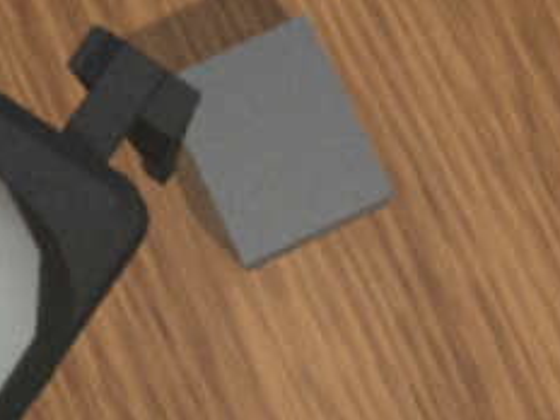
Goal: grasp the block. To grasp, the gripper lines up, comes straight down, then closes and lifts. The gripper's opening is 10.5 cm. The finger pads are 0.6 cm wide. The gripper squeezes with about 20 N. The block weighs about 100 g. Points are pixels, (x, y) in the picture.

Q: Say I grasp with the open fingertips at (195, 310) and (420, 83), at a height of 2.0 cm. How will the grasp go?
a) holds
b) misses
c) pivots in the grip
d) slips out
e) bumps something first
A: a
